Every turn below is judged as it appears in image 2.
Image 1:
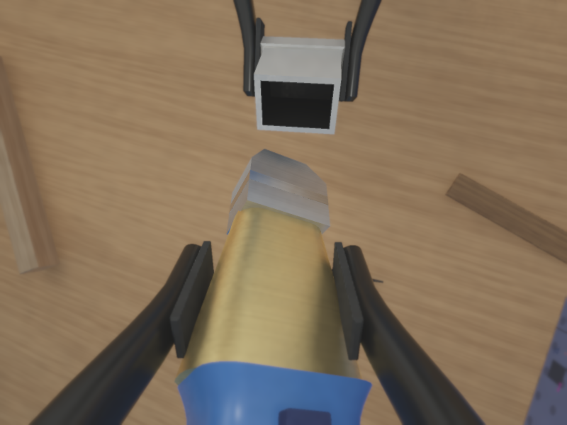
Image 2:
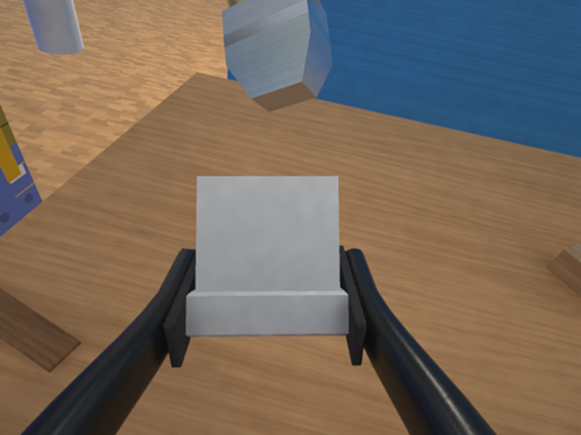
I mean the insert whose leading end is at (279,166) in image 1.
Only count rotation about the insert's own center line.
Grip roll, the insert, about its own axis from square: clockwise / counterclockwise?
Counterclockwise

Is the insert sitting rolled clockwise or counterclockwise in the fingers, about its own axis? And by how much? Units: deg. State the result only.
Counterclockwise, 26°
